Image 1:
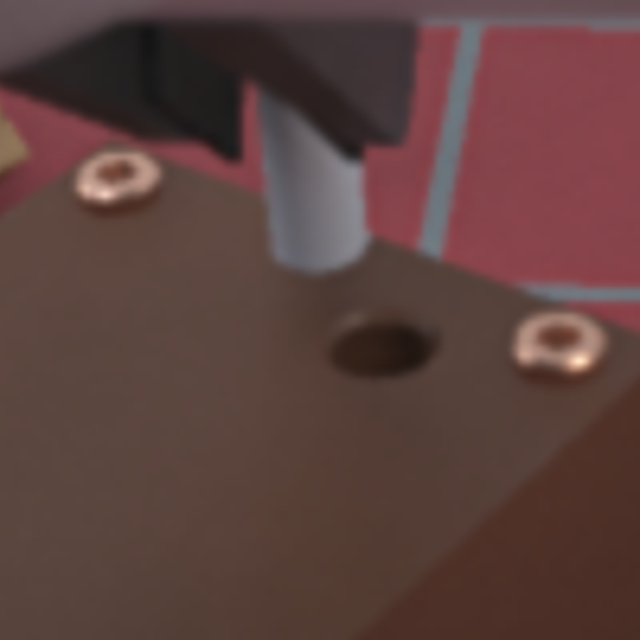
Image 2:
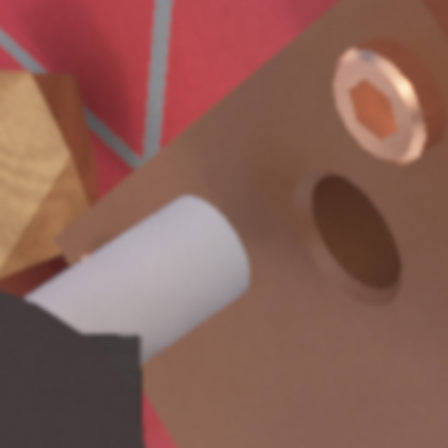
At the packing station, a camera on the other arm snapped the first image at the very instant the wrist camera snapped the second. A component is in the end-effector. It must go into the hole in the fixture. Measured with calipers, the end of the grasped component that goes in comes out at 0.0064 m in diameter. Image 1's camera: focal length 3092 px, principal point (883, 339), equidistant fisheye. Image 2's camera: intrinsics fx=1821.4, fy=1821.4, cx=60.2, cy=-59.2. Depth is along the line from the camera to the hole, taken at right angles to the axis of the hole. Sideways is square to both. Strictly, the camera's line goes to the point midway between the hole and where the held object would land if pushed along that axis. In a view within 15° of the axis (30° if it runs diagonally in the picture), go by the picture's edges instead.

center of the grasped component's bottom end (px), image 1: (319, 242)
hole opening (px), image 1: (380, 342)
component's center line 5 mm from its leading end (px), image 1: (313, 182)
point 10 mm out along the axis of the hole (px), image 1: (371, 216)
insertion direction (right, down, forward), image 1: [-0.03, 0.82, 0.58]
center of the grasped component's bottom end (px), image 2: (210, 246)
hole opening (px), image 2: (346, 237)
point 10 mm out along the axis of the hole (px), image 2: (206, 324)
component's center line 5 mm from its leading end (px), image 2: (145, 289)
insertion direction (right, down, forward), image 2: [0.79, -0.37, 0.48]
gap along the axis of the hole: 3.3 mm
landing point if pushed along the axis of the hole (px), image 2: (253, 220)
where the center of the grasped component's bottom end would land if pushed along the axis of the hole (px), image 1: (323, 283)
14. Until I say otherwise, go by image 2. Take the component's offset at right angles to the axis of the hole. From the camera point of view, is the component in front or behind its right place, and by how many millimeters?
Behind, 7.6 mm
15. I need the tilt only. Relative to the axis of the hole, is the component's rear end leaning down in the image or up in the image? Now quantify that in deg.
down, 3°
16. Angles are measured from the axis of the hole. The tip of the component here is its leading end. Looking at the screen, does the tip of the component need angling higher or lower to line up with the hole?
Lower
